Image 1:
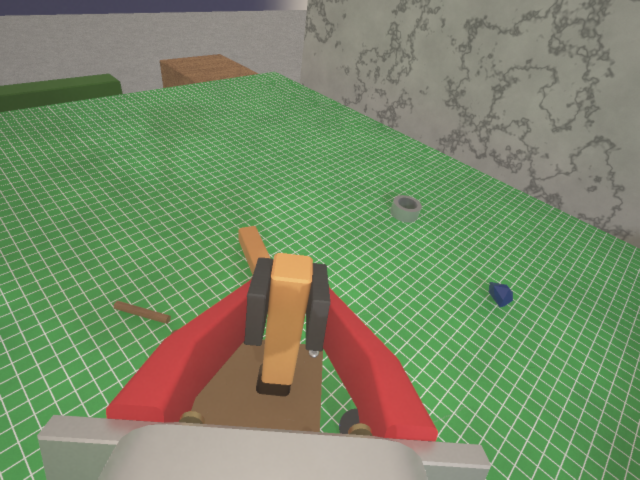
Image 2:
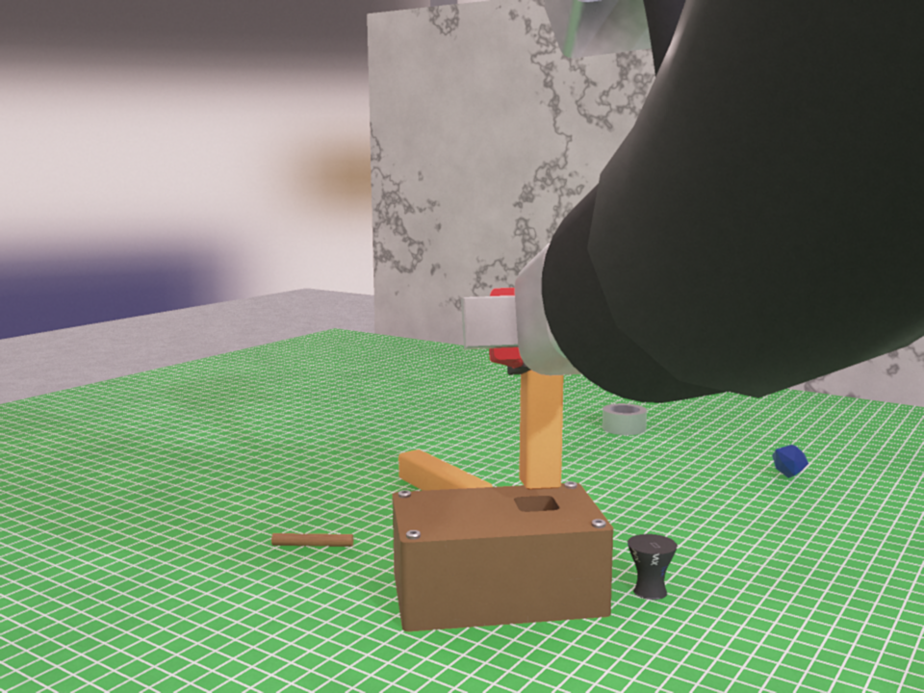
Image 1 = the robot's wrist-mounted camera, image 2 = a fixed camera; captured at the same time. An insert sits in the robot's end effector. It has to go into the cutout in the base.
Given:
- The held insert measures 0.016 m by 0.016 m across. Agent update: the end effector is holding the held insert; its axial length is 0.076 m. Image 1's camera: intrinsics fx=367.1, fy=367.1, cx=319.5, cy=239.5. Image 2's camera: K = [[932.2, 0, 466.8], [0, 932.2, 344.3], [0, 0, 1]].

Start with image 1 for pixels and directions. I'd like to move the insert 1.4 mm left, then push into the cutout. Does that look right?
Not yet. Tilt the insert's back end 2° closer to the camera, pivoting on its tip. Then make that move, and push it straight in.
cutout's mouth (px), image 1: (274, 379)
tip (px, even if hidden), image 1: (278, 370)
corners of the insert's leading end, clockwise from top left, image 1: (266, 358), (292, 360), (290, 384), (263, 381)
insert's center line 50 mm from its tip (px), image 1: (286, 308)
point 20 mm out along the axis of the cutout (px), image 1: (276, 359)
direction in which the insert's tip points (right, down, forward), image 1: [-0.15, 0.77, 0.61]
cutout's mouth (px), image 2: (536, 503)
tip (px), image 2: (539, 484)
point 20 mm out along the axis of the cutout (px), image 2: (536, 460)
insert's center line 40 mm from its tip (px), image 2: (541, 396)
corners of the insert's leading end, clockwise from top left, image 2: (520, 480), (551, 478), (559, 488), (528, 489)
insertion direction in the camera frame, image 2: [0.00, 0.98, 0.20]
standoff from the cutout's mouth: 9.0 mm
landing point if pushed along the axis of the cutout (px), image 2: (539, 503)
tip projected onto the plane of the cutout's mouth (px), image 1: (277, 379)
